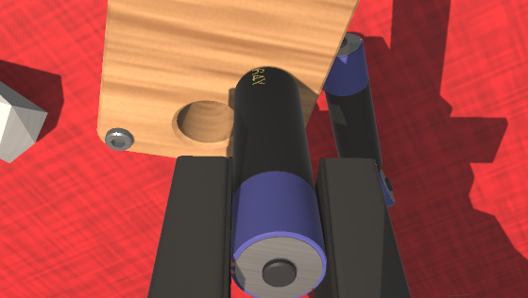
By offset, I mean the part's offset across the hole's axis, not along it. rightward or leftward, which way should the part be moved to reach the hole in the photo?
leftward
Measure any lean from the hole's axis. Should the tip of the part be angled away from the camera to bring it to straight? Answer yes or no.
no
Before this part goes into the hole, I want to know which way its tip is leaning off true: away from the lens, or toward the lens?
Away from the lens
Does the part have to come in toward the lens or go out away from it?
out
